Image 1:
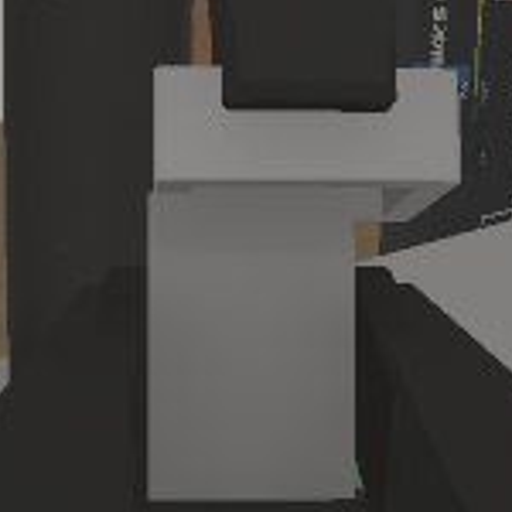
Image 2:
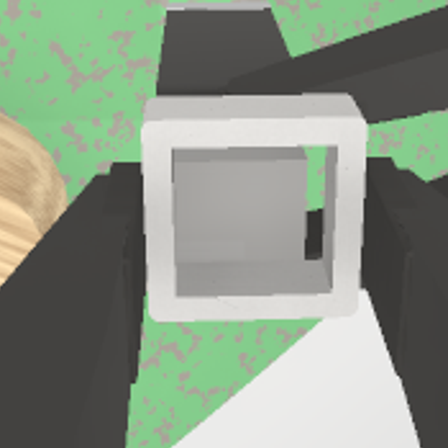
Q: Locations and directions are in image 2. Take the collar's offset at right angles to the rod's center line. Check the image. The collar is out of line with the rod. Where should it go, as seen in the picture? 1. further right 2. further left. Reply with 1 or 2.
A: 2
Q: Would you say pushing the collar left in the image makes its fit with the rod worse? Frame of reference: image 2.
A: No
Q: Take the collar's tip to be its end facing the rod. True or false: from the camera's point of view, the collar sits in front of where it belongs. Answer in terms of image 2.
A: True
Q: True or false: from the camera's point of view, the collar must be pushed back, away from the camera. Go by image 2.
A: True
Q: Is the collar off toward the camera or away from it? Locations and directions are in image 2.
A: toward
